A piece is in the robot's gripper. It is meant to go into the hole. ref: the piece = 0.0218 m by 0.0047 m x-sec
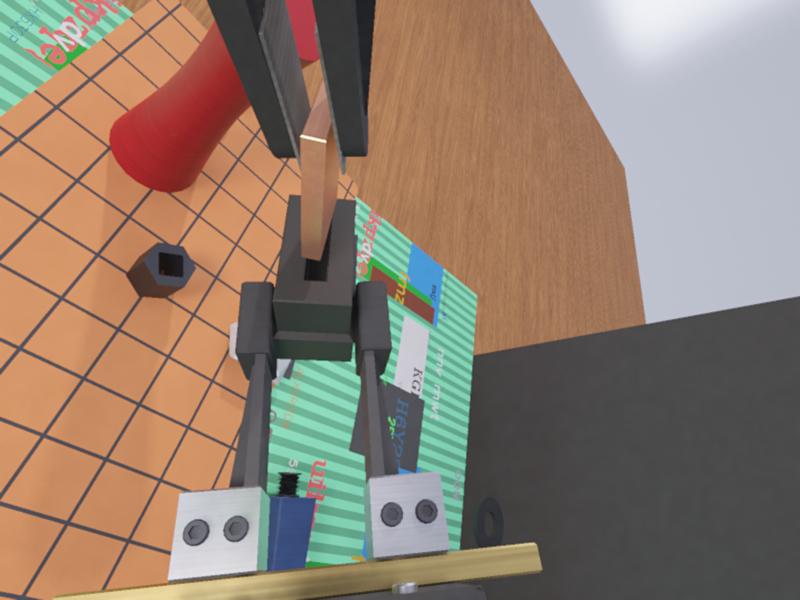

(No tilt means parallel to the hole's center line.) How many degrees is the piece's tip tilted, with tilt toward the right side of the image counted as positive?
-2.1°
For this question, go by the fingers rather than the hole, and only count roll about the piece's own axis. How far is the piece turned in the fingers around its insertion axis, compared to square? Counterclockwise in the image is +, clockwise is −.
-7.4°
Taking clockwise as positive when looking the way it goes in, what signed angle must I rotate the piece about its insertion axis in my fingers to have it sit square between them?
-7.4°
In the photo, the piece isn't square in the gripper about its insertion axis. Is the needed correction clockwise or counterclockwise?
Counterclockwise
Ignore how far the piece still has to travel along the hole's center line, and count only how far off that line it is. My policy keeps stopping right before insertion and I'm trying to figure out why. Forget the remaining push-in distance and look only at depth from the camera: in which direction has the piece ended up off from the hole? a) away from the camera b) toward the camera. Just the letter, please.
a
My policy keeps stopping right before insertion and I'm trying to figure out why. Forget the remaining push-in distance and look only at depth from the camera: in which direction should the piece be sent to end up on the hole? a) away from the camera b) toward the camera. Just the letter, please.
b
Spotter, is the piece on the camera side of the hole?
No
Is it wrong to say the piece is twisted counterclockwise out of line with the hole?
Yes
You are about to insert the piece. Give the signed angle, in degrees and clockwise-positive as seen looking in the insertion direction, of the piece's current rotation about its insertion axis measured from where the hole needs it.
+7.9°
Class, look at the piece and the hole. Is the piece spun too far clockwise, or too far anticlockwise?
clockwise
